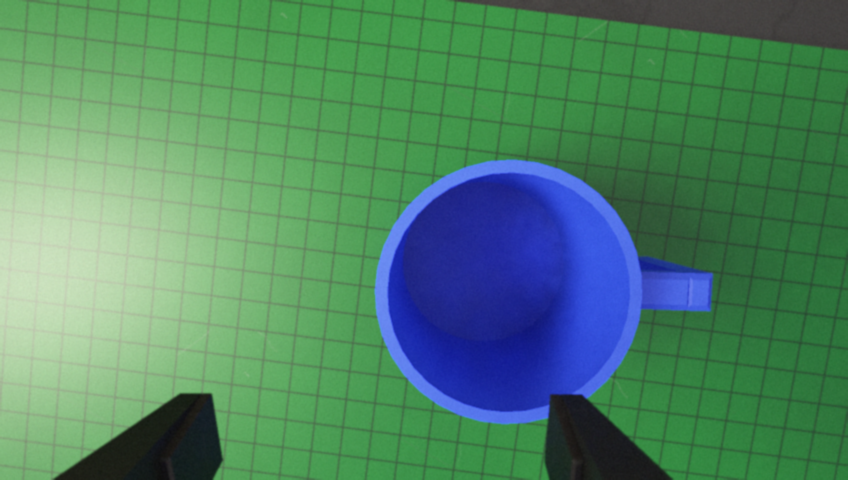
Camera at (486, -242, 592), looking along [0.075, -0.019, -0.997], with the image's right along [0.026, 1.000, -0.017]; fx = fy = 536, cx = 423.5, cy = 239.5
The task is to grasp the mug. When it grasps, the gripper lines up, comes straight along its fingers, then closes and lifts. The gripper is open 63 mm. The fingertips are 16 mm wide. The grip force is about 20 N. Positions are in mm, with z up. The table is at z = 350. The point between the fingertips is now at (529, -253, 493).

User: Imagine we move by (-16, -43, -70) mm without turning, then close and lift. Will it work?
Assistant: No.
